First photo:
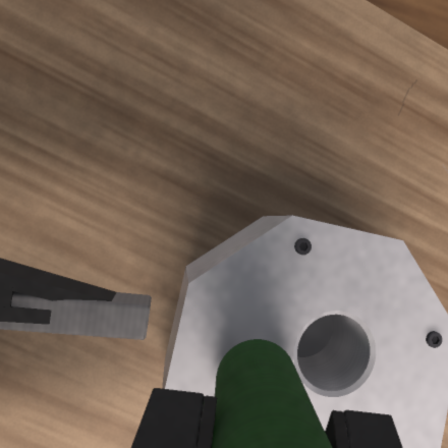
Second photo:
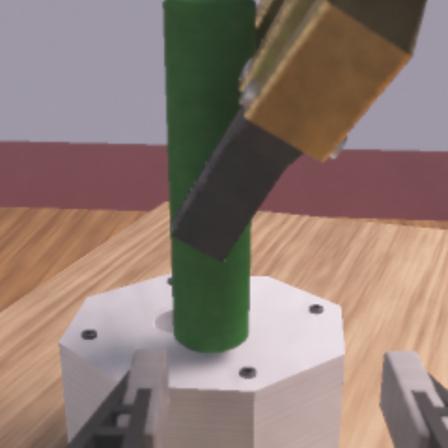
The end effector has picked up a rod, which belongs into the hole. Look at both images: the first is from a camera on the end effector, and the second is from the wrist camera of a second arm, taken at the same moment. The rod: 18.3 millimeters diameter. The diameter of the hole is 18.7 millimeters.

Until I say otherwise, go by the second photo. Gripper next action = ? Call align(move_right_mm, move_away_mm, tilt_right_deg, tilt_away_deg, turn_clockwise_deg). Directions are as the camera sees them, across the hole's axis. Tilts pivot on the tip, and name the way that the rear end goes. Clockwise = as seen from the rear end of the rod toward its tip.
align(-5.3, 19.8, 0, 6, 0)
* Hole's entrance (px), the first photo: x=335, y=353
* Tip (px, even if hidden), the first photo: x=256, y=378
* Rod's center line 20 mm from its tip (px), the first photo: x=262, y=412
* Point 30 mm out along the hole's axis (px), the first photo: x=387, y=398
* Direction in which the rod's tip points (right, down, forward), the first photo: [-0.08, 0.04, 1.00]
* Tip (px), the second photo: x=211, y=336
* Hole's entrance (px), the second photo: x=189, y=317
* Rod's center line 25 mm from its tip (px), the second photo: x=210, y=241
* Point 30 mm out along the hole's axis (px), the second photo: x=187, y=208
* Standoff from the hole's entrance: 4 mm
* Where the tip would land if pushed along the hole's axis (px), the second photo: x=211, y=350
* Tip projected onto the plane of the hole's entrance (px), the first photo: x=253, y=372
